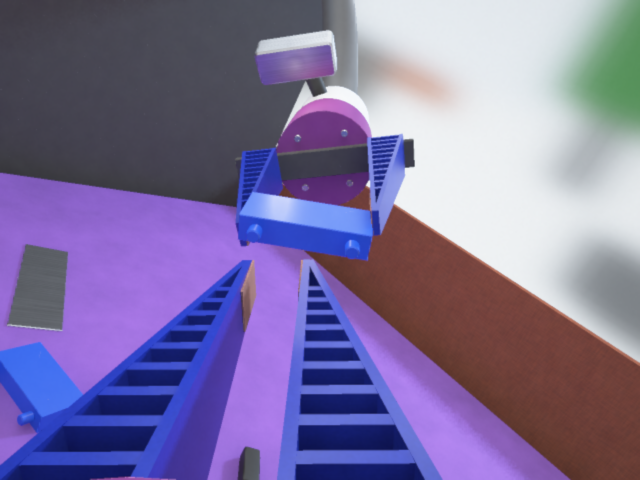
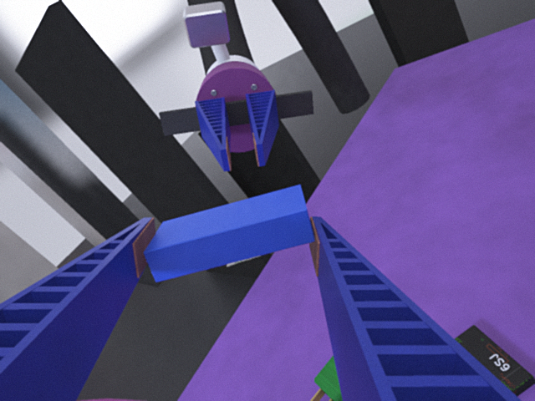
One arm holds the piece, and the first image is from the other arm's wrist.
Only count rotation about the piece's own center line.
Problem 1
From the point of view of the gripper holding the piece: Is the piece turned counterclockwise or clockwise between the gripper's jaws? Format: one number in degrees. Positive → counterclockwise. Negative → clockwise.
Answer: +16
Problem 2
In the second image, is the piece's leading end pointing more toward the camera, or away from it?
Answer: Away
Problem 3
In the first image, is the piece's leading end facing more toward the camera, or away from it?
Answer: Toward
